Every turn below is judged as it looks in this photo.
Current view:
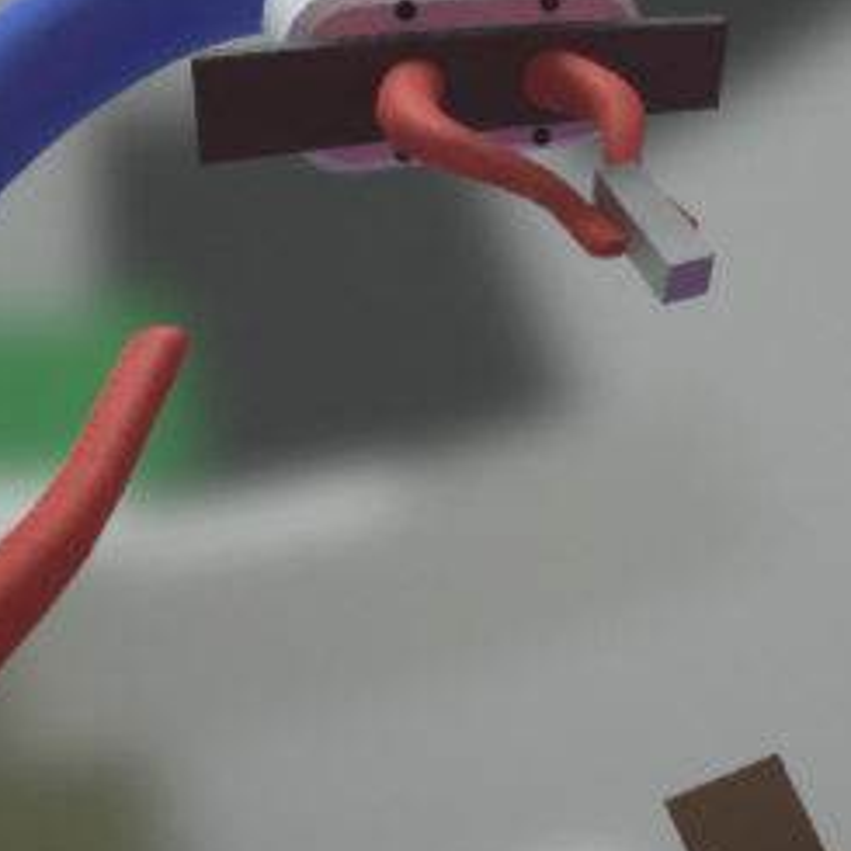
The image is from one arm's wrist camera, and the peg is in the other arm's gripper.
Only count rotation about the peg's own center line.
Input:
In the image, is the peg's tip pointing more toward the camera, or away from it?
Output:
Toward
